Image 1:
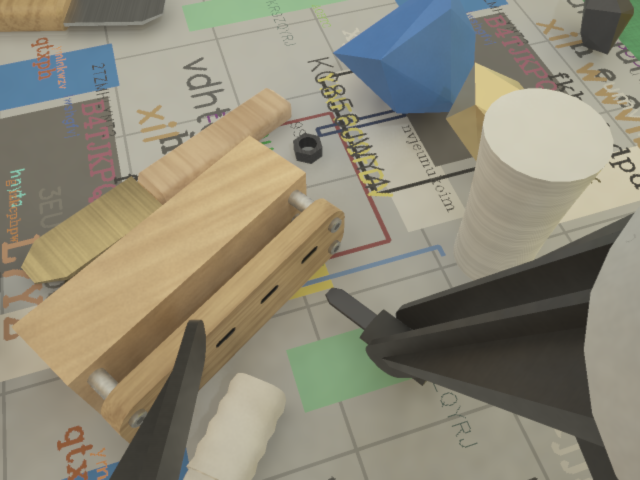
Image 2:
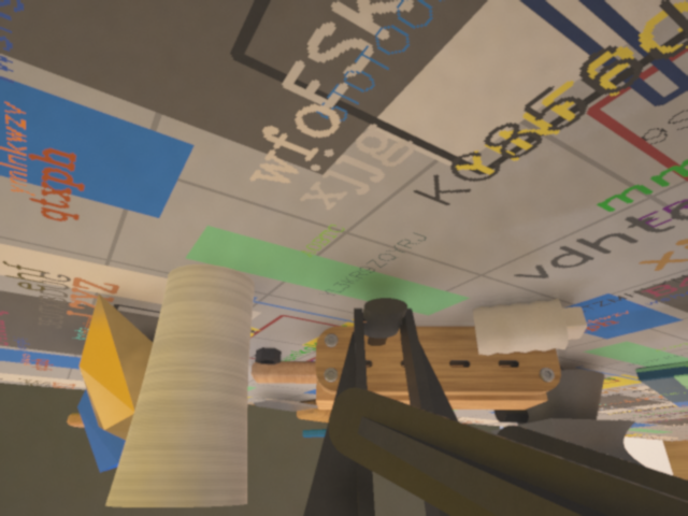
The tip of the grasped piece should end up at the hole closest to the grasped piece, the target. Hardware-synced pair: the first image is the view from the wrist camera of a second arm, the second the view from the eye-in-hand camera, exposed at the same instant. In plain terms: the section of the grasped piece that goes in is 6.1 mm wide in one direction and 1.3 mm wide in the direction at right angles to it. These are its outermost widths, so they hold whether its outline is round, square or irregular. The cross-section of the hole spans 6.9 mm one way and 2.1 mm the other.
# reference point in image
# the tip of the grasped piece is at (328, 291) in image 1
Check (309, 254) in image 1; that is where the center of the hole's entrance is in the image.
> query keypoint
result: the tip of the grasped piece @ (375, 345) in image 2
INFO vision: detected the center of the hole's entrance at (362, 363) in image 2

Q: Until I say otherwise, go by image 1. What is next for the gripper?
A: Shift the grasped piece 5.3 mm toward the top of the picture and 1.6 mm to the near side. Then push it straight in.
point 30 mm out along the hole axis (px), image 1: (391, 314)
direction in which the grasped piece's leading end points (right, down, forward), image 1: [-0.76, -0.54, 0.35]
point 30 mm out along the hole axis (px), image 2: (366, 339)
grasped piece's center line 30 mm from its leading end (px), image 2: (383, 314)
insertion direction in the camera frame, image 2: [0.00, 0.46, 0.89]
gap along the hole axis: 10.9 mm
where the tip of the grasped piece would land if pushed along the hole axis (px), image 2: (373, 353)
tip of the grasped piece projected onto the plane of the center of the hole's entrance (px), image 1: (300, 270)
